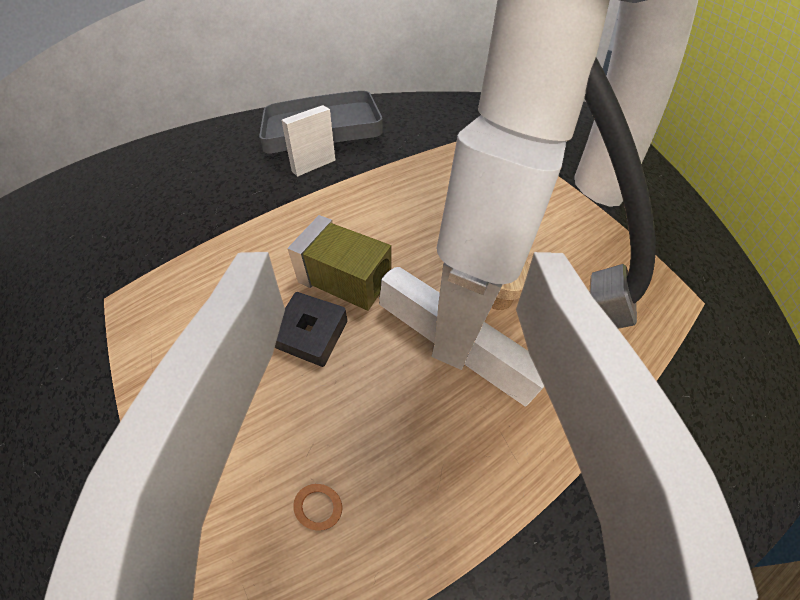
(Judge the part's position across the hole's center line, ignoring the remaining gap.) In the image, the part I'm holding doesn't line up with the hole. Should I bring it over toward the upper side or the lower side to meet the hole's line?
upper
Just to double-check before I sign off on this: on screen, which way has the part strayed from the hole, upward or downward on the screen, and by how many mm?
Downward, 2 mm
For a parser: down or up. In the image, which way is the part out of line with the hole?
down
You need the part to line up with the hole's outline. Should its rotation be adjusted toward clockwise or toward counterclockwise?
It should be adjusted toward counterclockwise.
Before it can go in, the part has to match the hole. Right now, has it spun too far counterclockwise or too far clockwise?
clockwise
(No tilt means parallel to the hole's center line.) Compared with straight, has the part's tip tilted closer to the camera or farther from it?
Farther from the camera.
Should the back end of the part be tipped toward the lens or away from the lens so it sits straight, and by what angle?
Away from the lens, 7°
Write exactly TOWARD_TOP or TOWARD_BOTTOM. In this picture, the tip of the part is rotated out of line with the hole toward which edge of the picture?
TOWARD_TOP
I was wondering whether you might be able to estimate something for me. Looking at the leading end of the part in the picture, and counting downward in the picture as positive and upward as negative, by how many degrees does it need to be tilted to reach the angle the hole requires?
+10°
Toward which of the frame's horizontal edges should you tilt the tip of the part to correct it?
Toward the bottom edge
